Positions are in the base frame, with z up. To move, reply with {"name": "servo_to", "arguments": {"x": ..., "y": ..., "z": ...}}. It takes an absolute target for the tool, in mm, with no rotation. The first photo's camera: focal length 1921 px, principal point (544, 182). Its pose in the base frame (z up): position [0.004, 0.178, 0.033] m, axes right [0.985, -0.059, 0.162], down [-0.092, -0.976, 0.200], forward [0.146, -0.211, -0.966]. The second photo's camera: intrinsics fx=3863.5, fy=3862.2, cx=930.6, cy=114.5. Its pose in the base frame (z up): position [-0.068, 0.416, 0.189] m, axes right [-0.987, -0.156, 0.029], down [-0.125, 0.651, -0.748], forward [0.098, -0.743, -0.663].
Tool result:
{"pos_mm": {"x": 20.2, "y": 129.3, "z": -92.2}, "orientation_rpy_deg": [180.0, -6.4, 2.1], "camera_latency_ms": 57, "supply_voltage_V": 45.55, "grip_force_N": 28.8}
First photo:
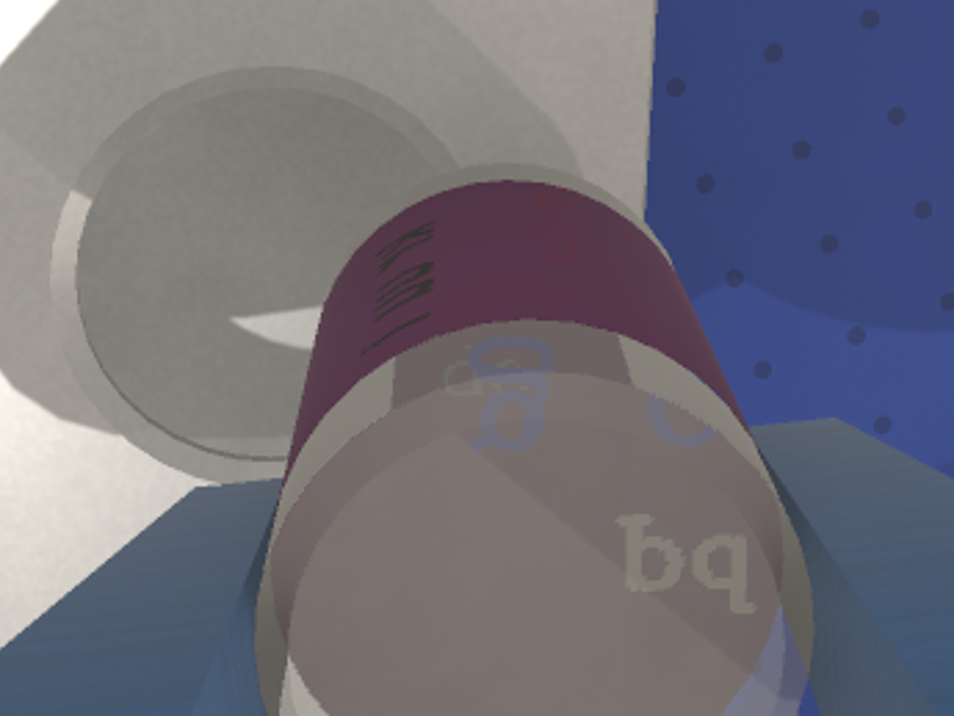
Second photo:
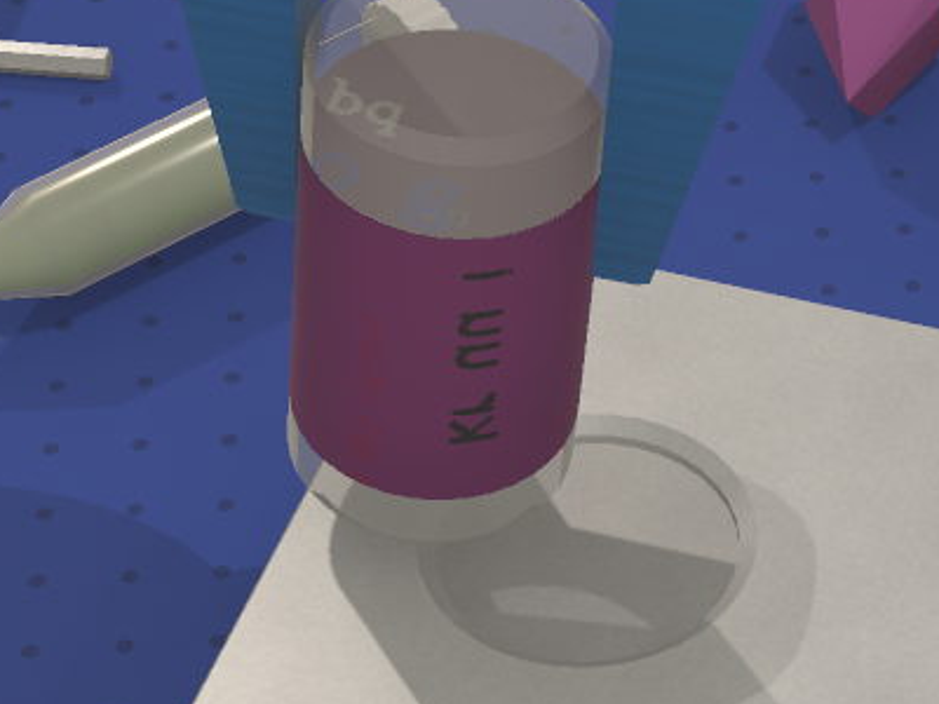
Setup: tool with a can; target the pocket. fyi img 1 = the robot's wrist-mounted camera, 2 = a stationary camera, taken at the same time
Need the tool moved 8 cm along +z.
{"name": "servo_to", "arguments": {"x": 20.2, "y": 129.3, "z": -12.2}}
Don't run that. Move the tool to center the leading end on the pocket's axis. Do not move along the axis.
{"name": "servo_to", "arguments": {"x": 1.2, "y": 135.0, "z": -92.2}}
